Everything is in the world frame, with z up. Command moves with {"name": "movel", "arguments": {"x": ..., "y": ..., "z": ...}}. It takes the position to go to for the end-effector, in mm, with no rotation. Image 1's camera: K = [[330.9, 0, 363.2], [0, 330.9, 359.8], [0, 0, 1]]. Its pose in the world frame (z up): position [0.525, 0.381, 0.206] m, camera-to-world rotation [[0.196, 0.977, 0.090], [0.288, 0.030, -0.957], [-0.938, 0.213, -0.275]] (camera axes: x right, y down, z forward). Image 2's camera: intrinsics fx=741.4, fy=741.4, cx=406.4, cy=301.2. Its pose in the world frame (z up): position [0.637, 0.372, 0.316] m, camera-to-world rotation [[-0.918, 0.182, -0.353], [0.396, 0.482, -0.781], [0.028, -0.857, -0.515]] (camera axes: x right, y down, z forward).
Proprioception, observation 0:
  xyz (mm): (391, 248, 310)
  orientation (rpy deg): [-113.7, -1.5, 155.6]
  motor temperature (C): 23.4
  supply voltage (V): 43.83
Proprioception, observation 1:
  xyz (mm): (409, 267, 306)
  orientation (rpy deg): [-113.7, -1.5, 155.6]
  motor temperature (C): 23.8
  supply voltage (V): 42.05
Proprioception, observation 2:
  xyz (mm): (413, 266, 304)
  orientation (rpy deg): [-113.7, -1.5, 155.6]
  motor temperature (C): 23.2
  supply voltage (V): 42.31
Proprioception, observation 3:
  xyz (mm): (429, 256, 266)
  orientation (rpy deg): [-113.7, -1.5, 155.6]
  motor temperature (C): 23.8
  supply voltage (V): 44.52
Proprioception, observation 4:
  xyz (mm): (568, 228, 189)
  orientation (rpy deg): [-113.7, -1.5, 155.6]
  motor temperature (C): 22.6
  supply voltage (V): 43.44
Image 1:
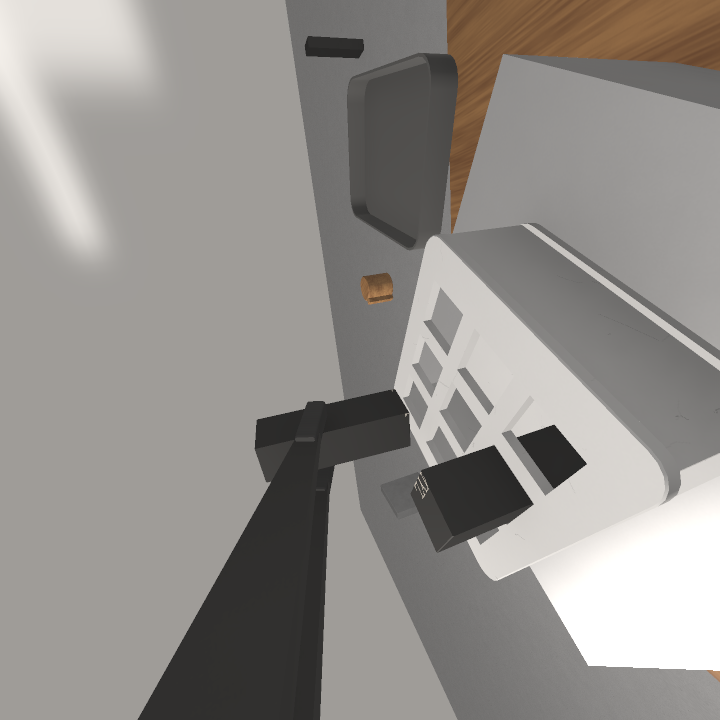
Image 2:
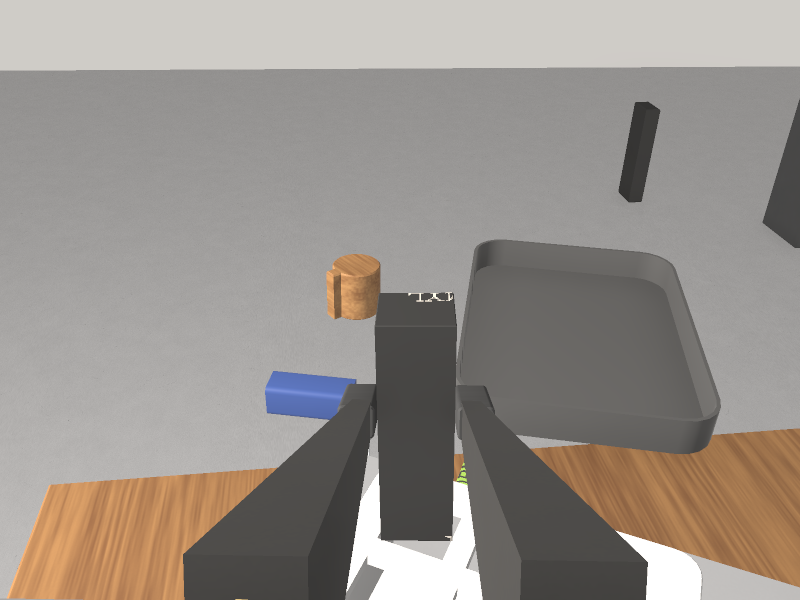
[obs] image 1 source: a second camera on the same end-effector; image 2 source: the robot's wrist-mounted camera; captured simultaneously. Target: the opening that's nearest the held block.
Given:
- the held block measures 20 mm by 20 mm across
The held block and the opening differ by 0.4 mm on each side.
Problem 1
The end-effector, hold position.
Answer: {"name": "movel", "arguments": {"x": 568, "y": 228, "z": 189}}
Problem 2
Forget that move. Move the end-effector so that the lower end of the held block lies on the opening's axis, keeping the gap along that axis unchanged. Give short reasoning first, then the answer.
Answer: Now at (568, 228, 189)
Move by (-4, -5, 0)
x: 568 - 4 = 564
y: 228 - 5 = 223
z: 189 + 0 = 189
Answer: {"name": "movel", "arguments": {"x": 564, "y": 223, "z": 189}}
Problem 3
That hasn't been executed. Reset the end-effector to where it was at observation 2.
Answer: {"name": "movel", "arguments": {"x": 413, "y": 266, "z": 304}}
